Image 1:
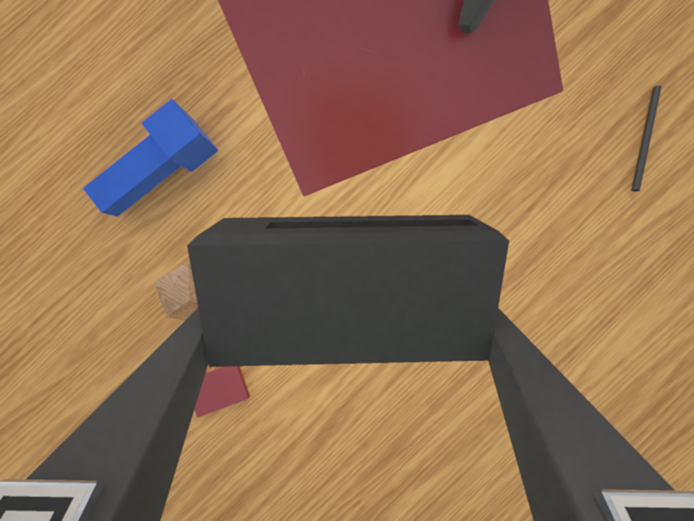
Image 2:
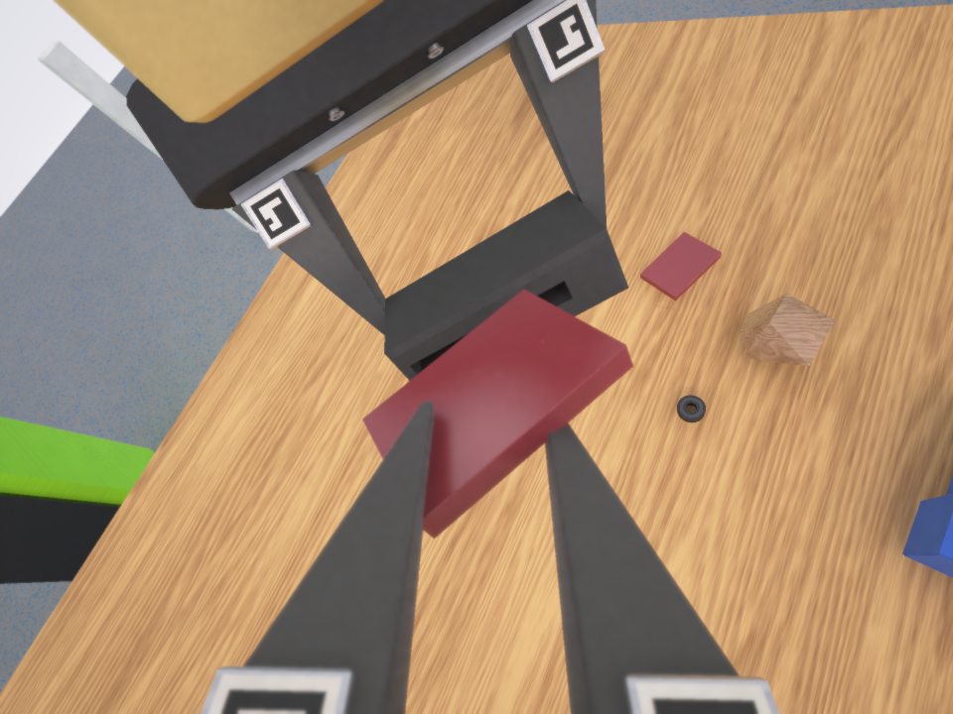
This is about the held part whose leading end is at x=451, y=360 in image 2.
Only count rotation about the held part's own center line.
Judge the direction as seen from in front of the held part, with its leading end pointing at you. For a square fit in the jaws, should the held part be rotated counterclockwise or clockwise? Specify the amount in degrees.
29° counterclockwise
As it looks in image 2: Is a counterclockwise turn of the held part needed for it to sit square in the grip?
no
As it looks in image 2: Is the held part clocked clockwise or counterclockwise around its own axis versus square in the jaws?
counterclockwise
